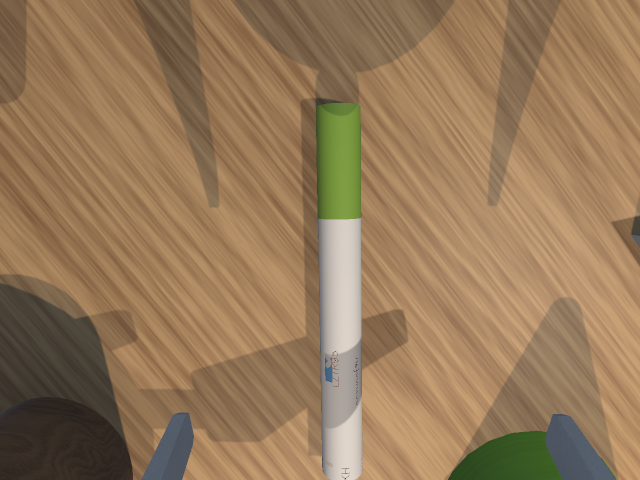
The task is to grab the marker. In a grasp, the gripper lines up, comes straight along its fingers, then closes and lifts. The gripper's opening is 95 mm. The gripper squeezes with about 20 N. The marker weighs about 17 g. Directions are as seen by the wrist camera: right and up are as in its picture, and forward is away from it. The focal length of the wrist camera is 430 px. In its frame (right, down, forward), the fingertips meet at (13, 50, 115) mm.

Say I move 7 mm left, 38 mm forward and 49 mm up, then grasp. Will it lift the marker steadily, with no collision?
No

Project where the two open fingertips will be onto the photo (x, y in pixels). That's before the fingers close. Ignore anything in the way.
(203, 242) and (471, 240)
